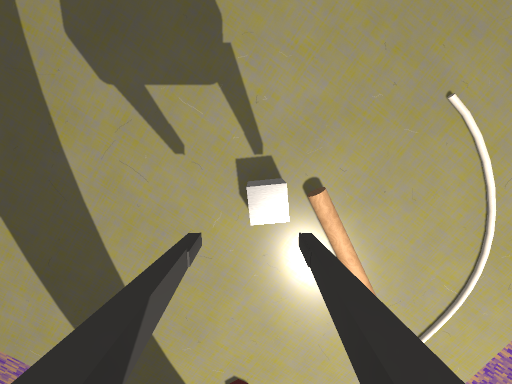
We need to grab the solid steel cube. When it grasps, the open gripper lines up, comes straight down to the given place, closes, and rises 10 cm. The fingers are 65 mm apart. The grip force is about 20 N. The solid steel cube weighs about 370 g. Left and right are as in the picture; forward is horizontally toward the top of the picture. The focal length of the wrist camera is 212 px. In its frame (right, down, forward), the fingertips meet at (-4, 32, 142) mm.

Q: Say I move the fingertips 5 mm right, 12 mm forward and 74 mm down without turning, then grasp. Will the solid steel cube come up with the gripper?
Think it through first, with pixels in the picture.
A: Open fingertips: (225, 197) and (289, 197)
Their height above the table: 14 mm
Way in: clear.
The fingers overlap it by 22 mm from their tips.
Width at the pads: 36 mm
Once gripped, the pads press on it head-on.
Weight: about 370 g
Center of mass: (267, 200), 2 mm horizontally from the middle of where it's gripped
The pads can hold that.
Answer: Yes

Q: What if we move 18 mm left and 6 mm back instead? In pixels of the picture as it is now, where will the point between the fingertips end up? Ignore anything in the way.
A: (224, 247)

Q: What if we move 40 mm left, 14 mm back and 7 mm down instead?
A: (195, 253)

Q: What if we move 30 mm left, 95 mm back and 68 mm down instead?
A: (224, 296)

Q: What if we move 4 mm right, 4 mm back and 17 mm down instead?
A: (256, 234)

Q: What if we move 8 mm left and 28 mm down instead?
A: (240, 224)

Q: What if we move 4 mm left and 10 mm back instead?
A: (244, 253)

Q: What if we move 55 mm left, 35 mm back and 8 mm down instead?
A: (177, 279)

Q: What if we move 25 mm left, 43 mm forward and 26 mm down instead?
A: (217, 171)
